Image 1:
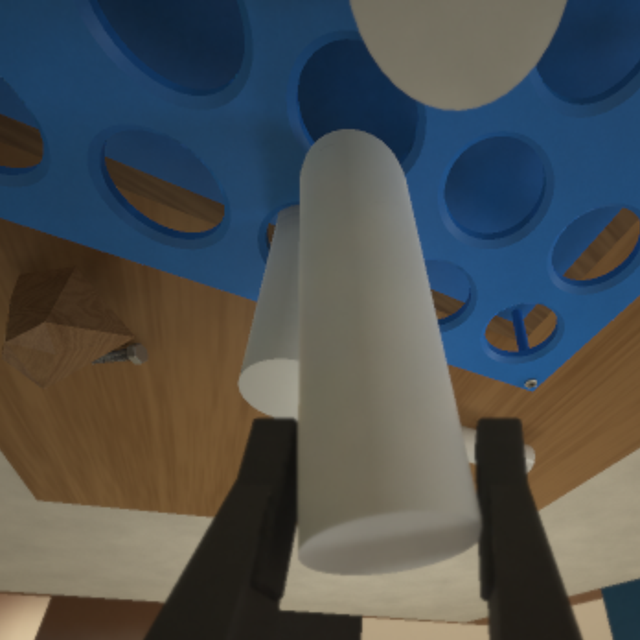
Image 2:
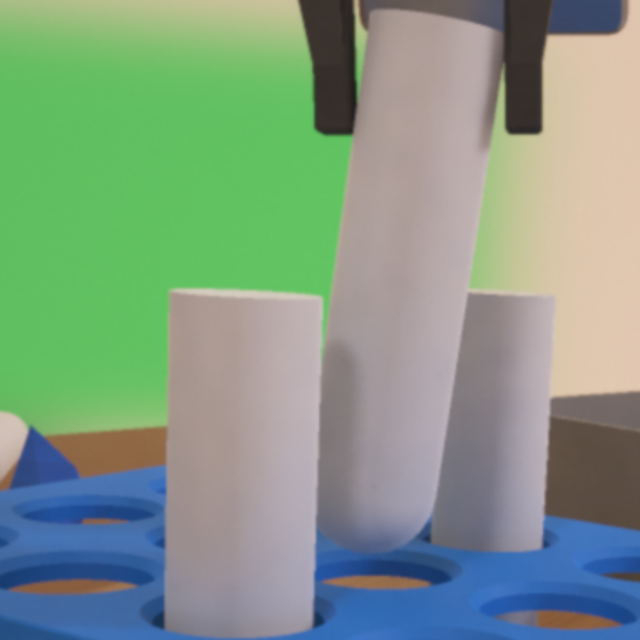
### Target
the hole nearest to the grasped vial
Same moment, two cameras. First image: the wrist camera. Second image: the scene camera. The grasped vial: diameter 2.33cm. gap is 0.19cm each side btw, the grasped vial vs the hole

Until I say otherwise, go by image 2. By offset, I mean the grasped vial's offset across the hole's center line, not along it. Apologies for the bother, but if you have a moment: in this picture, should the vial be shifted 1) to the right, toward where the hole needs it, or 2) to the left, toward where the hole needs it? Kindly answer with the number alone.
1

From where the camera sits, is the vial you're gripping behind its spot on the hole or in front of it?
In front

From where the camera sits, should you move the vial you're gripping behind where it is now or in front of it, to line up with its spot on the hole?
Behind

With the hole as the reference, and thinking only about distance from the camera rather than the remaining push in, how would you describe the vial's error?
Closer to the camera than the target

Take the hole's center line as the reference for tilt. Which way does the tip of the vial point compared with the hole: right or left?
Left

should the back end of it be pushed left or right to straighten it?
left

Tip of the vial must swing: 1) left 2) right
2
